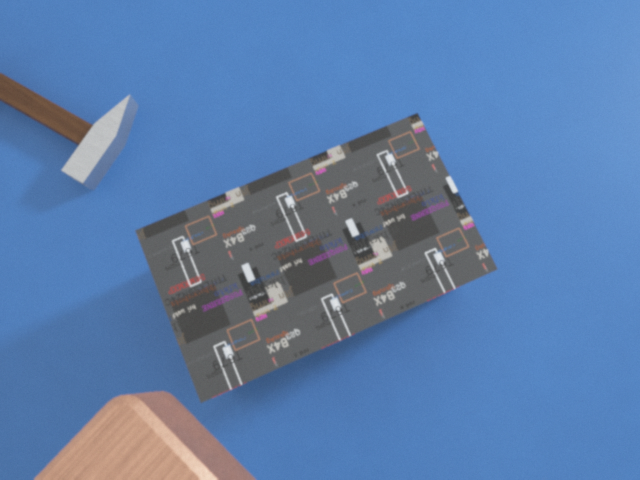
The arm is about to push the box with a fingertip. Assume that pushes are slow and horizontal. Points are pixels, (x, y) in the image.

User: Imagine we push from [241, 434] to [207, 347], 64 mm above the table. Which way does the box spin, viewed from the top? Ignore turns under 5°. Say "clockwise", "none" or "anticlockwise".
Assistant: clockwise
